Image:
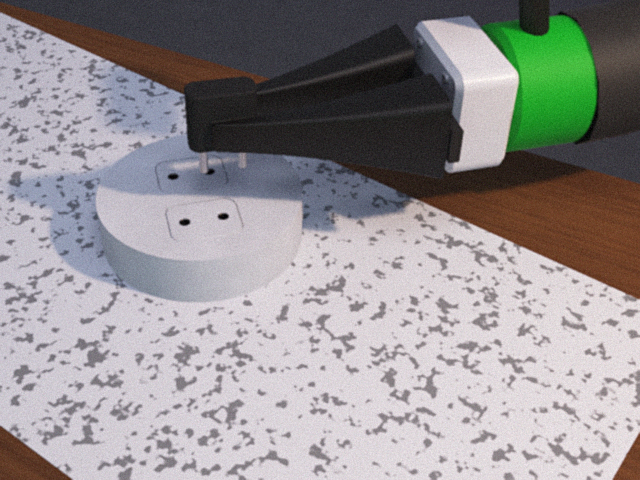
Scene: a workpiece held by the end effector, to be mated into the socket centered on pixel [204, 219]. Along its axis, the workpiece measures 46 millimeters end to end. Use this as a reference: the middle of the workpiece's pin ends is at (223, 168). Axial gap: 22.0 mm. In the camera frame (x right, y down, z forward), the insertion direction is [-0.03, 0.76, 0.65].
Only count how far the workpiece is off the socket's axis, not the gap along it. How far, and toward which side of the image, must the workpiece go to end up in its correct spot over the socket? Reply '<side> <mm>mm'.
left 10.8mm

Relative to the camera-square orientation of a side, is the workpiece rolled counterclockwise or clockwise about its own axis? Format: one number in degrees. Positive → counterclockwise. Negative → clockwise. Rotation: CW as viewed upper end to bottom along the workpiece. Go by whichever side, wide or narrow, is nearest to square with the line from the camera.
10

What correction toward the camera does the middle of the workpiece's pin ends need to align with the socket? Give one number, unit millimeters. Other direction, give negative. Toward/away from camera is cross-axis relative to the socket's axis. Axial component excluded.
10.8

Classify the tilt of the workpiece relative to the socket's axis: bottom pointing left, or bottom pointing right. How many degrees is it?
left, 1 degree
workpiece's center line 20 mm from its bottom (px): (222, 134)
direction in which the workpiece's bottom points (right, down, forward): [-0.04, 0.75, 0.66]
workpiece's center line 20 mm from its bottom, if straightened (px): (221, 134)
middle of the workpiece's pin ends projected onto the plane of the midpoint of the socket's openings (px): (225, 204)
